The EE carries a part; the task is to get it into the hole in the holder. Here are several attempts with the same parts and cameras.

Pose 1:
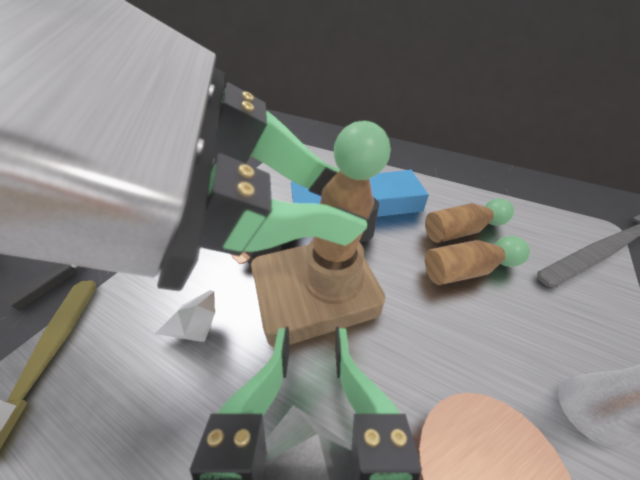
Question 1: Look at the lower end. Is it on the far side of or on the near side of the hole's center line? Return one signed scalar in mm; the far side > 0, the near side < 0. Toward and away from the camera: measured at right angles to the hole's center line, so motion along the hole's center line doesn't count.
-0.1

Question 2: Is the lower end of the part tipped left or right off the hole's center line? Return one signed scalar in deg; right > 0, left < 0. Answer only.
-9.5

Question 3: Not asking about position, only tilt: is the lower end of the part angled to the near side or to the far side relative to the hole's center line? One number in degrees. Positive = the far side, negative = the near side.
4.9

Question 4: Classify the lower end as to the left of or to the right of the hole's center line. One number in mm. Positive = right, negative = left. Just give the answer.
-0.5

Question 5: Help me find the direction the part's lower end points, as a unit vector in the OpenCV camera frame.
[-0.14, 0.62, 0.77]

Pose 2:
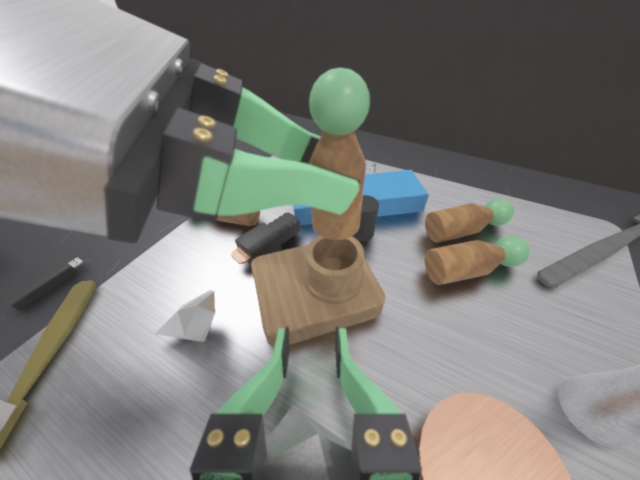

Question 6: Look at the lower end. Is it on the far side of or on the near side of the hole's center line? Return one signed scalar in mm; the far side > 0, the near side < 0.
0.0

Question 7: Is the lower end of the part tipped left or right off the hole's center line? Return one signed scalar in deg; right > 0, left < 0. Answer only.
0.0

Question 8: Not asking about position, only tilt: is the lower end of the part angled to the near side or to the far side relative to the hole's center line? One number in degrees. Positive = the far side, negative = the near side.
0.0

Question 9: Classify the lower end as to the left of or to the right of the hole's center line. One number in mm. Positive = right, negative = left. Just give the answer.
0.0

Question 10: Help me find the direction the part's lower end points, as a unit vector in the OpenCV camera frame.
[0.02, 0.70, 0.72]

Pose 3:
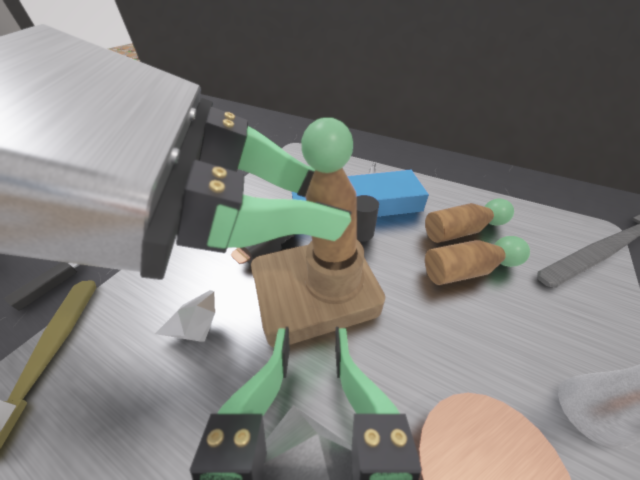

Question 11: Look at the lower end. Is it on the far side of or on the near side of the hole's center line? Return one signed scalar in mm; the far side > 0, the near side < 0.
0.6

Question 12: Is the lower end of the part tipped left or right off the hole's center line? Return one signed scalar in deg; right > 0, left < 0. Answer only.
4.2

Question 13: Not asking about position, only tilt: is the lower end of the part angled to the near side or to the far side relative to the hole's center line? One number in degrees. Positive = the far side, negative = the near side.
-2.9

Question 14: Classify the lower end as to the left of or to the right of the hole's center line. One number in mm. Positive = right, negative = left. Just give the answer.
-0.2

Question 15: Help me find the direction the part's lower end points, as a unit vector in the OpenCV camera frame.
[0.09, 0.73, 0.67]

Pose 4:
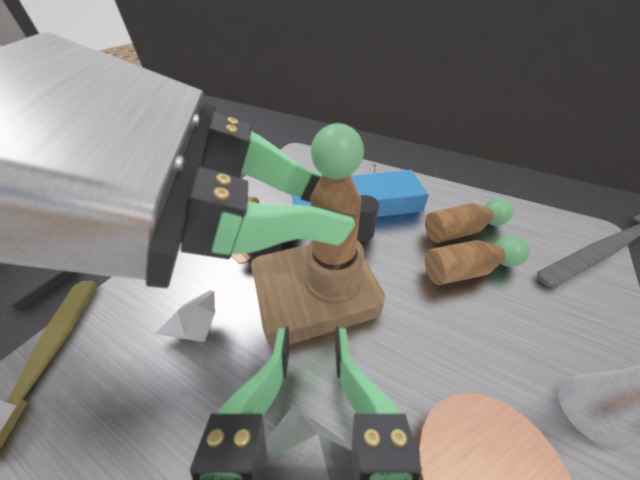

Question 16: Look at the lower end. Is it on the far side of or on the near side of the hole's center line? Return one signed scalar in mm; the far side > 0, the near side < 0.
0.4

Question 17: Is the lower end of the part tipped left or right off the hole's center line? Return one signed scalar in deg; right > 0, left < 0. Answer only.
-0.2

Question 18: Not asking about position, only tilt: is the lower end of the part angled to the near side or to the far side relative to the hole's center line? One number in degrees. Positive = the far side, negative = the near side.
0.1

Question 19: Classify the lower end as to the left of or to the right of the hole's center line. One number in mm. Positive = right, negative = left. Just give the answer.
-0.6

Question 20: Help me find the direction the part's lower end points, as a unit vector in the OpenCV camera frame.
[0.02, 0.70, 0.72]

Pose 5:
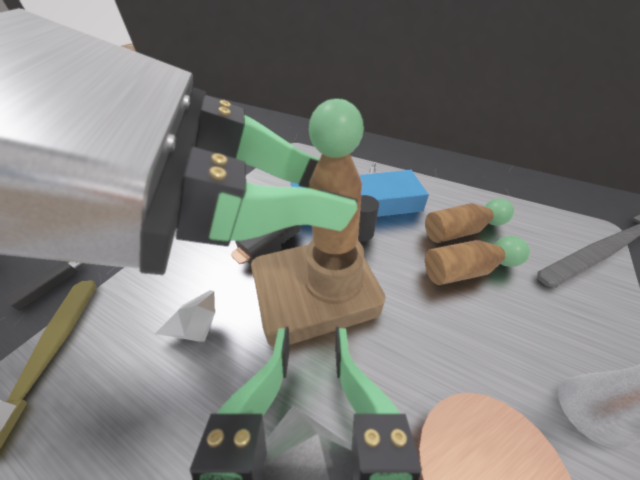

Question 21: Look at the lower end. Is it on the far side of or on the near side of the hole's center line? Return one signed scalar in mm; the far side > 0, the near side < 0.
0.0

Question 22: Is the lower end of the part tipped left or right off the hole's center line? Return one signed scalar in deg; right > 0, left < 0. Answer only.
1.0

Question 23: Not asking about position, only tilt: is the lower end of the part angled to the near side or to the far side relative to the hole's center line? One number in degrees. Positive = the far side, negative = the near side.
-3.4

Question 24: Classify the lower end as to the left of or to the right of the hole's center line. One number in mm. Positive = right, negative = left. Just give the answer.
0.0

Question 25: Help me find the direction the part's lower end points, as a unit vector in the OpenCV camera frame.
[0.03, 0.74, 0.67]

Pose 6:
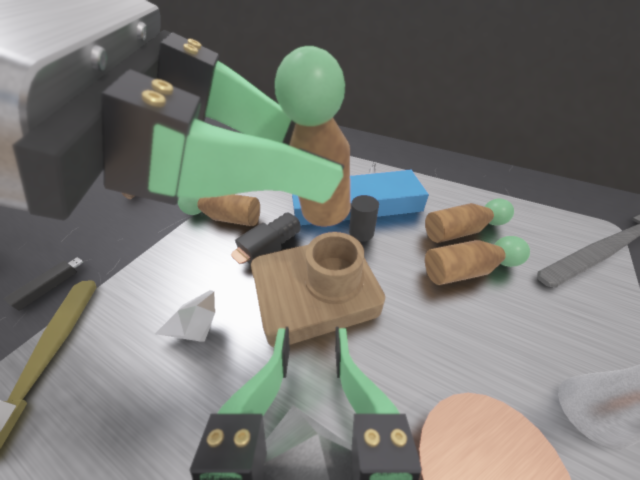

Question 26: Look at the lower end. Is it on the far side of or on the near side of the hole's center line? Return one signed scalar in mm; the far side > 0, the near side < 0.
1.5

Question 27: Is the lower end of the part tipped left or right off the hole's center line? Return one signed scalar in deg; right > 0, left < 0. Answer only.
4.4

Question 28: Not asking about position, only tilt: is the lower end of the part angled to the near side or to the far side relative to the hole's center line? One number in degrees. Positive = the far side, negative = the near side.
12.5

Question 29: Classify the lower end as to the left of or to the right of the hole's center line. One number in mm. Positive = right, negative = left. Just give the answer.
-5.0

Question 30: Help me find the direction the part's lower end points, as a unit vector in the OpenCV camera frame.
[0.10, 0.53, 0.84]

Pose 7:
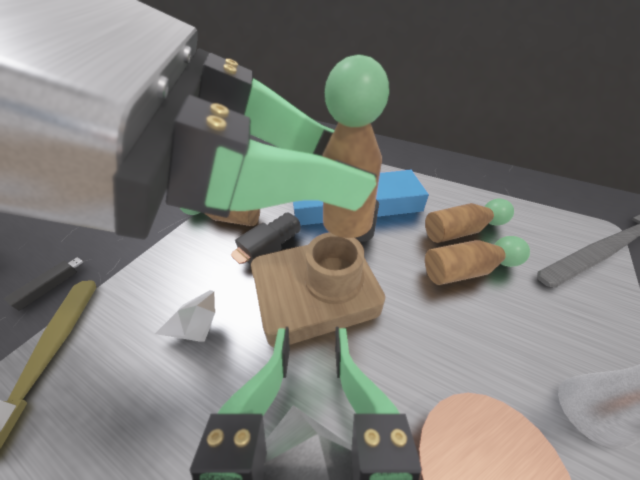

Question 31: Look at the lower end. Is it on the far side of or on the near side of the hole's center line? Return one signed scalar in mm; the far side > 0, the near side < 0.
-2.3

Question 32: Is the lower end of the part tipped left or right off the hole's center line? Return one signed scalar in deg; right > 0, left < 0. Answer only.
0.0

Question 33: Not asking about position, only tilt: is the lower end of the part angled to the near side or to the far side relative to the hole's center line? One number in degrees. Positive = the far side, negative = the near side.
0.0

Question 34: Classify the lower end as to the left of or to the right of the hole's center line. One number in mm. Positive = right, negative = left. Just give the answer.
5.8

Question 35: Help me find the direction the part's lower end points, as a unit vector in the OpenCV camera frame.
[0.02, 0.70, 0.72]
